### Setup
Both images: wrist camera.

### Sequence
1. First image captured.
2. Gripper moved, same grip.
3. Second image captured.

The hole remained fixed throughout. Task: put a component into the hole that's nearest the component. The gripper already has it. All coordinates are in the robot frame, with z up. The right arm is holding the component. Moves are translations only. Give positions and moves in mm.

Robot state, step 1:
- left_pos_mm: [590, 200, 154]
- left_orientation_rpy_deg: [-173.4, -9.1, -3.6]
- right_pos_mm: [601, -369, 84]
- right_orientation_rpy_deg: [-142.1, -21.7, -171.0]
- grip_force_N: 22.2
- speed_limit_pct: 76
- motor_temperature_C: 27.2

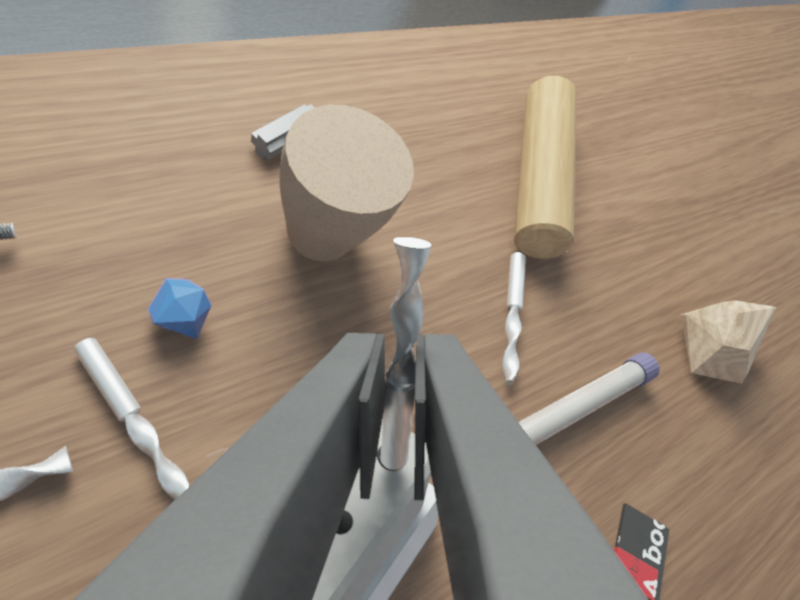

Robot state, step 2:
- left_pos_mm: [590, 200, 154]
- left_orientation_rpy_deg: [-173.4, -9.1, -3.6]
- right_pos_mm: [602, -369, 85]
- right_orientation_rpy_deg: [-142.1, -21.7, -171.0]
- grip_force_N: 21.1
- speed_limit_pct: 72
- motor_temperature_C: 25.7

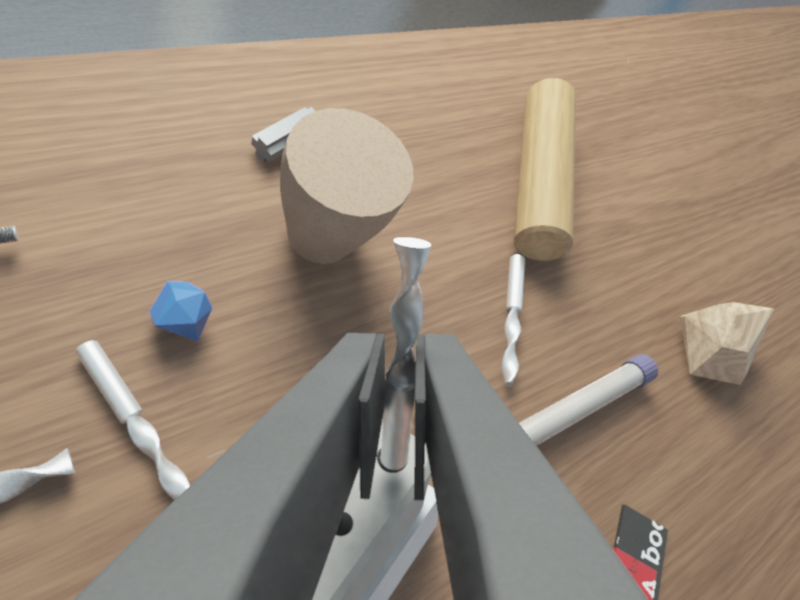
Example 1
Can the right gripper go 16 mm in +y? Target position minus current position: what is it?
[0, 16, 0]
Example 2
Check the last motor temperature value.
25.7 C
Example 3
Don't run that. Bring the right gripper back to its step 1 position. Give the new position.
[601, -369, 84]
